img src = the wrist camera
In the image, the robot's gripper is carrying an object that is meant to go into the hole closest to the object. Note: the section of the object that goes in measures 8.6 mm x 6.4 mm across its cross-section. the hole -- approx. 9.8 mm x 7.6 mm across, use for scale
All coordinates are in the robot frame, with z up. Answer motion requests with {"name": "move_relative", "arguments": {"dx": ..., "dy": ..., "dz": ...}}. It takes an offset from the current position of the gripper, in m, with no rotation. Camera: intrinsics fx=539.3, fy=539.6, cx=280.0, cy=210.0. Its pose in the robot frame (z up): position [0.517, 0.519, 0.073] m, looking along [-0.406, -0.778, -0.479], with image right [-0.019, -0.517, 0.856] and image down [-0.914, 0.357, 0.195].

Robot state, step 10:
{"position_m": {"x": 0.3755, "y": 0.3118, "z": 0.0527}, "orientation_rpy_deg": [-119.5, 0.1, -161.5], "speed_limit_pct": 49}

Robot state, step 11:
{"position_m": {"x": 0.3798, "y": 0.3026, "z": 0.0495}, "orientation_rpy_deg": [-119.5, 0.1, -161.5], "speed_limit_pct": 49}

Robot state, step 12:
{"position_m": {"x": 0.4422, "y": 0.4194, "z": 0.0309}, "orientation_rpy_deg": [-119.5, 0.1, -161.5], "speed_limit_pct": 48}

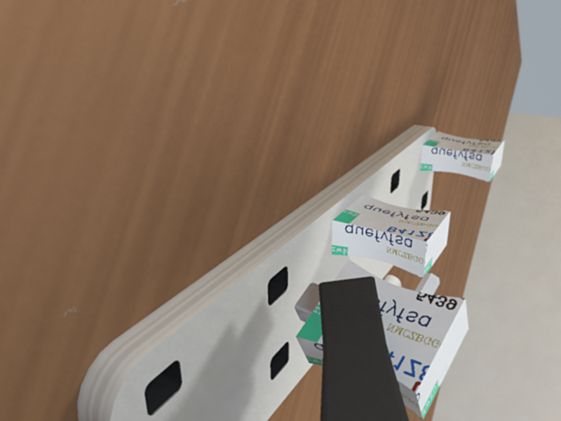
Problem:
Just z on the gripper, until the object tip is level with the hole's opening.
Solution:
{"name": "move_relative", "arguments": {"dx": 0.0000, "dy": 0.0000, "dz": -0.0099}}
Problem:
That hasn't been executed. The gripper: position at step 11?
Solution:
{"x": 0.3798, "y": 0.3026, "z": 0.0495}
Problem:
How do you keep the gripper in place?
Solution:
{"name": "move_relative", "arguments": {"dx": 0.0000, "dy": 0.0000, "dz": 0.0000}}
